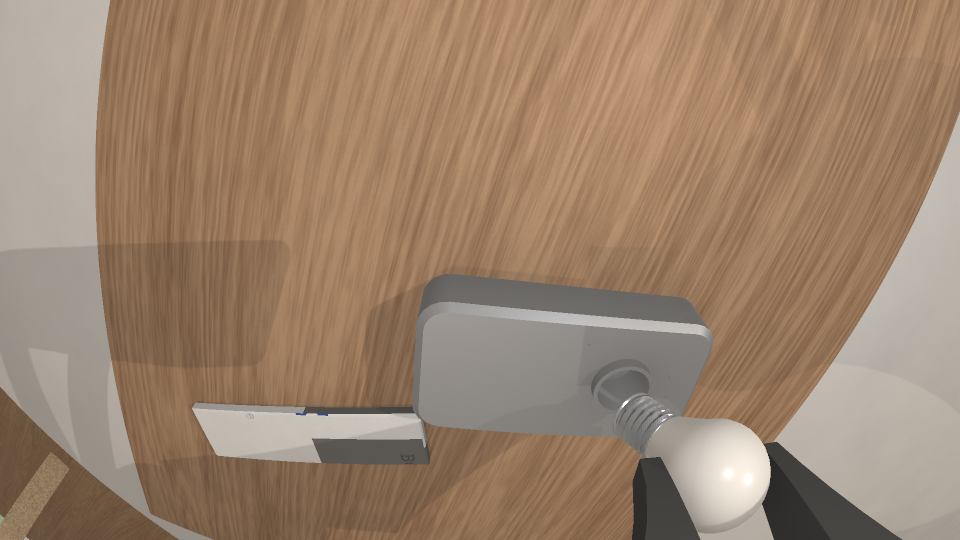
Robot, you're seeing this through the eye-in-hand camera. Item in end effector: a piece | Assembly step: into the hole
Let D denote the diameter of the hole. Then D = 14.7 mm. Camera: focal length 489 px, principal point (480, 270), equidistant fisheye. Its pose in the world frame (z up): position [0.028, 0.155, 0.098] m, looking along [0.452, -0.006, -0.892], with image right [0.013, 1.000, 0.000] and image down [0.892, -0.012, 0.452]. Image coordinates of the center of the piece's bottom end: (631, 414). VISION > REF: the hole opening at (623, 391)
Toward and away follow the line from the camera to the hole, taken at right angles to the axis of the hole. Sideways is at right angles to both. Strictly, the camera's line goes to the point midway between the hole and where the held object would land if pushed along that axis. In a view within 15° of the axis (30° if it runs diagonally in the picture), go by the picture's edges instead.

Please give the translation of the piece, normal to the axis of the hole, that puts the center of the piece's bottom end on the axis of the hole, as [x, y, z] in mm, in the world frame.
[-3.1, -1.2, 0.0]

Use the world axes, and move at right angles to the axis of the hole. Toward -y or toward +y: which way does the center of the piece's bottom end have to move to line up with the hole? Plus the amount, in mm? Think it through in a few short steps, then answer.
Move to the right ≈ 0.2 mm, along [-0.40, 0.92, 0.00]
Move away from the viewer ≈ -3.3 mm, along [0.92, 0.40, 0.00]
y: 0.2 × 0.92 + -3.3 × 0.4 = -1.1 mm
=> 1.1 mm -y

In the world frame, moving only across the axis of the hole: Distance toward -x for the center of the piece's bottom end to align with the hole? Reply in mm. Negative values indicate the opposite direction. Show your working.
Move to the right ≈ 0.2 mm, along [-0.40, 0.92, 0.00]
Move away from the viewer ≈ -3.3 mm, along [0.92, 0.40, 0.00]
x: 0.2 × -0.4 + -3.3 × 0.92 = -3.1 mm
=> 3.1

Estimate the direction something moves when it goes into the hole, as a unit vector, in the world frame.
[0.00, 0.00, -1.00]

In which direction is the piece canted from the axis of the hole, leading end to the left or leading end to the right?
Left

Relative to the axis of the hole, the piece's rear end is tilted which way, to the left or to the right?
Right

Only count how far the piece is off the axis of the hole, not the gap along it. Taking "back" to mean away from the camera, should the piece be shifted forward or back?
forward

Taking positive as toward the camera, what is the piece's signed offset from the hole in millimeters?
-3.3 mm

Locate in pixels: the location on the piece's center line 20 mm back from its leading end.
(683, 453)

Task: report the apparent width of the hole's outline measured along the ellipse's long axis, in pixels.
54

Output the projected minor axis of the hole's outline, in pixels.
38

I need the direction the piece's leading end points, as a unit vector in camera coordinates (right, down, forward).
[-0.43, -0.28, 0.86]

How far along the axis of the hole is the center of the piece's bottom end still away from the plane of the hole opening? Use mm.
6.0 mm

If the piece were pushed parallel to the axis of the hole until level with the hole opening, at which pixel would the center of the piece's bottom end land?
(626, 399)

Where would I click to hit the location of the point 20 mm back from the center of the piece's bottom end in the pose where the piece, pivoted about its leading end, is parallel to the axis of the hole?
(650, 470)
